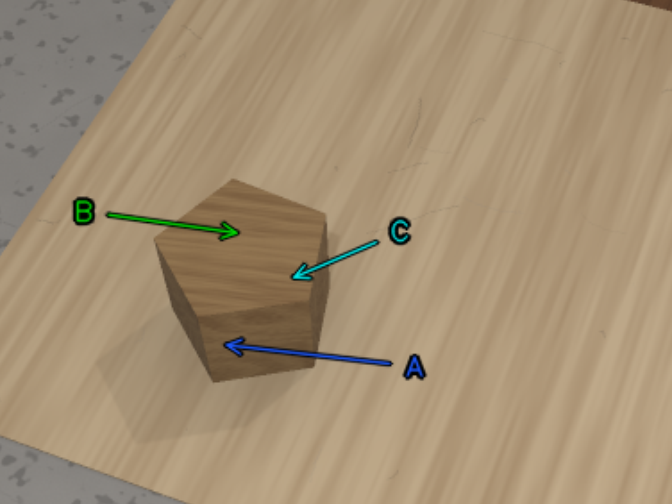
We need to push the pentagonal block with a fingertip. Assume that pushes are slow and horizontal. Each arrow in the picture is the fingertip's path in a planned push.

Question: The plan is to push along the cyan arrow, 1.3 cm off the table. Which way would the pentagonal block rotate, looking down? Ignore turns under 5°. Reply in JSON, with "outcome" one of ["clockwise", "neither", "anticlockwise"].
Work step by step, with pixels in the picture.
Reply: The push goes from [376, 242] to [294, 277].
In the picture, it goes mostly left.
The center of mass is at [249, 284]. Projected to the push's height, it's at [251, 296].
The push's line passes through the center of mass.
Pushing left, through the center of mass, slides it with almost no turn.
Answer: {"outcome": "neither"}
